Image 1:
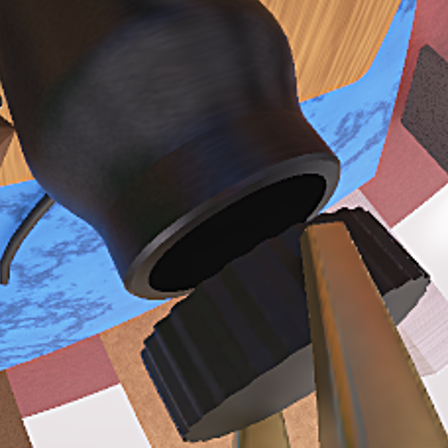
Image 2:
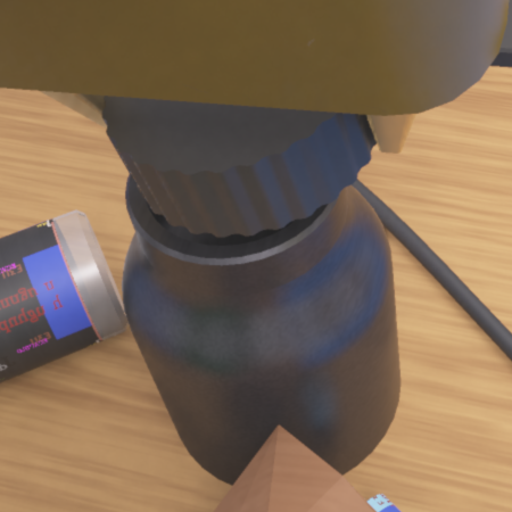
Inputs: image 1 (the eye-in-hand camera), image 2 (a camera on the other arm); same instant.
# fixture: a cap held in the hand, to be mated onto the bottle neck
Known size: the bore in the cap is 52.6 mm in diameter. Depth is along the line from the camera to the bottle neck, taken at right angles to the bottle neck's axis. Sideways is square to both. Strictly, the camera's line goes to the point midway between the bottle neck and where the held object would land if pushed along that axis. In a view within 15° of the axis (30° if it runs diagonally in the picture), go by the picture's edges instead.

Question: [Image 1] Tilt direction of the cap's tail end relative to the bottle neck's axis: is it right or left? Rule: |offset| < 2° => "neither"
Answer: Right
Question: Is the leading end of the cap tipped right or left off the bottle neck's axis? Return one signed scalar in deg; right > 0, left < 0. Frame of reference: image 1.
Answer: -3
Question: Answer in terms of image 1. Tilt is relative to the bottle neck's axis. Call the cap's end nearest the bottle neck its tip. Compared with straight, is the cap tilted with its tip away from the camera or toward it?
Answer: It's tilted with its tip away from the camera.
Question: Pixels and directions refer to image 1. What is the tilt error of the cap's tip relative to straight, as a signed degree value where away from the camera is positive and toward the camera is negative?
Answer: +8°
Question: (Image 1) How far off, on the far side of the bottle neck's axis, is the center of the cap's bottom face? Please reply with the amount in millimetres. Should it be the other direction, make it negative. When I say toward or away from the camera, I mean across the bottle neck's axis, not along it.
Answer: 7.2
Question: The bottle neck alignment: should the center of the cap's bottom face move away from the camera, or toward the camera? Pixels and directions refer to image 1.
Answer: Toward
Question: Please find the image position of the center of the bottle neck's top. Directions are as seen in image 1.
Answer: x=242, y=239
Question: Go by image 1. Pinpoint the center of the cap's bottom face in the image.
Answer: x=265, y=300
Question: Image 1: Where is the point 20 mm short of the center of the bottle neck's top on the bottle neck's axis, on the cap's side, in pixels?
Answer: x=292, y=318
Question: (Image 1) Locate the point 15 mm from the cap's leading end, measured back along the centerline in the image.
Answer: x=304, y=355
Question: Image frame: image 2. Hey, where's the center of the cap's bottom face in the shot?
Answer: x=258, y=138
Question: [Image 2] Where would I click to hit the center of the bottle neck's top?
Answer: x=234, y=174
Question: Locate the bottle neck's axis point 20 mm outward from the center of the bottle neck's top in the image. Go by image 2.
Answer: x=219, y=113
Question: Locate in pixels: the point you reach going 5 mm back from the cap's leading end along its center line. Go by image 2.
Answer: x=251, y=122
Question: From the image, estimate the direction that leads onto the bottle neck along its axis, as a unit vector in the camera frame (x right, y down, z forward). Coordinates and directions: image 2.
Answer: [0.03, 0.65, 0.76]
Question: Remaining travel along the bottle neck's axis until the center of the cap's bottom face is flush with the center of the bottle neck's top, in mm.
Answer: 12.7 mm
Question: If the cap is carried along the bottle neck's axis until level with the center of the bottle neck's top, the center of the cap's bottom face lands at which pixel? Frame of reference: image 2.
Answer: x=266, y=176
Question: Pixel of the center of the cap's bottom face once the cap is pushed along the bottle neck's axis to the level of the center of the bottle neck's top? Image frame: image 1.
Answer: x=236, y=253
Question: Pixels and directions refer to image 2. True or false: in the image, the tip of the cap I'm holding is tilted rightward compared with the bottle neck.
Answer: True
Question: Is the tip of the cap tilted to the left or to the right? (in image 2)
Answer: The tip is tilted to the right.
